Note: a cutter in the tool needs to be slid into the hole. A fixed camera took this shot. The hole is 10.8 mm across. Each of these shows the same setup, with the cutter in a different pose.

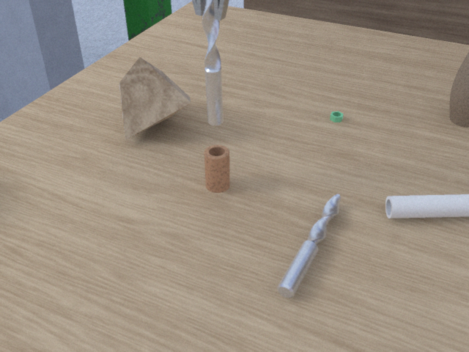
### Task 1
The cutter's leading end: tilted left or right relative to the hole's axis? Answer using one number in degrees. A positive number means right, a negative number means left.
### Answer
1
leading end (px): [215, 122]
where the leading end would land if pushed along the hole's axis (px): [216, 148]

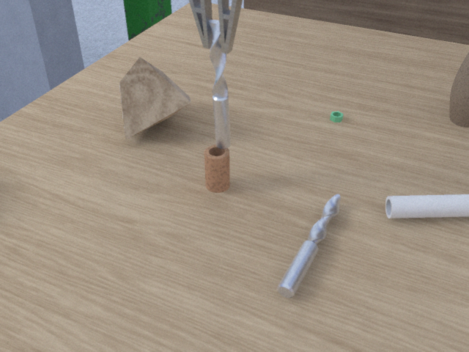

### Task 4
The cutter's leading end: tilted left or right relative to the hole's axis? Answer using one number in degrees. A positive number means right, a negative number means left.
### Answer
2
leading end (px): [223, 145]
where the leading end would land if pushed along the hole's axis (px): [223, 146]

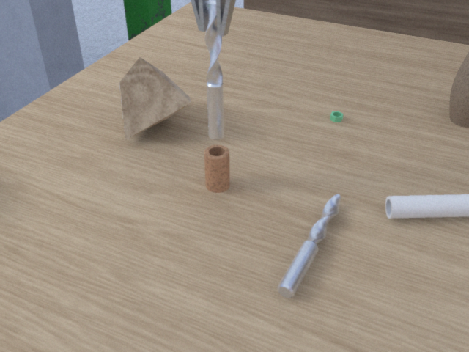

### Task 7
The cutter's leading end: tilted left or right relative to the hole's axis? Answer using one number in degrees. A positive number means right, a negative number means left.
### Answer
0
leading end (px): [216, 136]
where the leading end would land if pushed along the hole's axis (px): [216, 151]

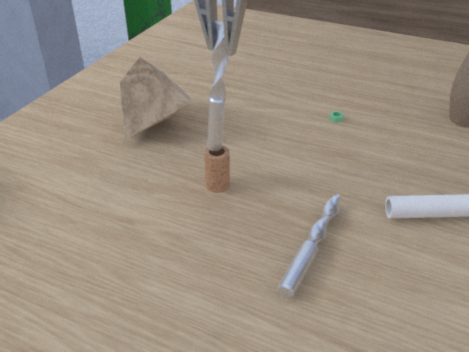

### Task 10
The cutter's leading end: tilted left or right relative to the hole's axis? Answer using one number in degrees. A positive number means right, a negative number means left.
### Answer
-4
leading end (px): [214, 147]
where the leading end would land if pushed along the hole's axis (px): [214, 148]

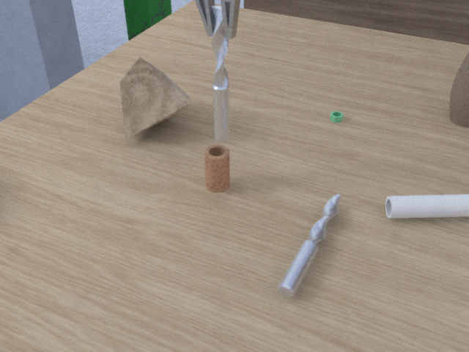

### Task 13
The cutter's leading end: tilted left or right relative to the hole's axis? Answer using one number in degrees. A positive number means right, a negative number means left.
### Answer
0
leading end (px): [221, 138]
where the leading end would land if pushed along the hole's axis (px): [222, 146]

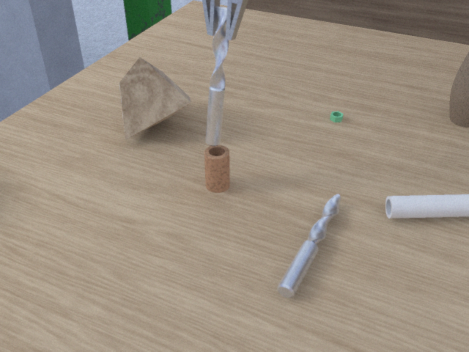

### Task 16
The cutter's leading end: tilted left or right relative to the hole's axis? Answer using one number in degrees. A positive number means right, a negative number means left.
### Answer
-6
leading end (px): [212, 143]
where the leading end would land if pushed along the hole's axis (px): [213, 149]

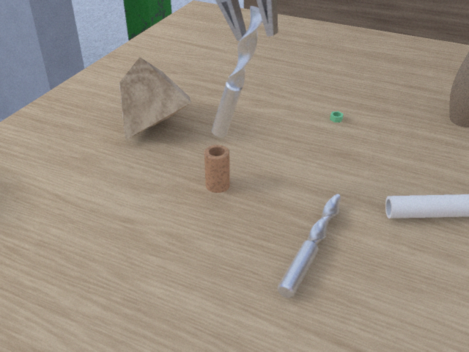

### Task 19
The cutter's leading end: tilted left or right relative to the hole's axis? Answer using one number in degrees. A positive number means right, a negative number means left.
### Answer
-14
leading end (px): [218, 132]
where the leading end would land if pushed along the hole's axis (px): [219, 158]

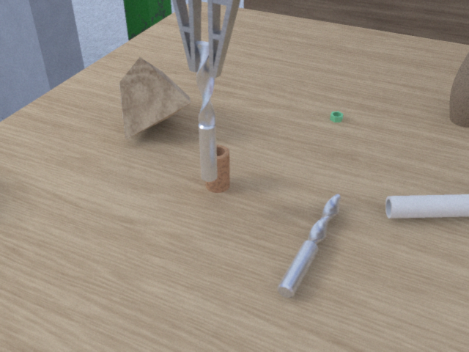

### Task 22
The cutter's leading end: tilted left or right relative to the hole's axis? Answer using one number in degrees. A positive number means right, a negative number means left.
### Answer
0
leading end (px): [209, 178]
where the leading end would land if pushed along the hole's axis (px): [209, 179]
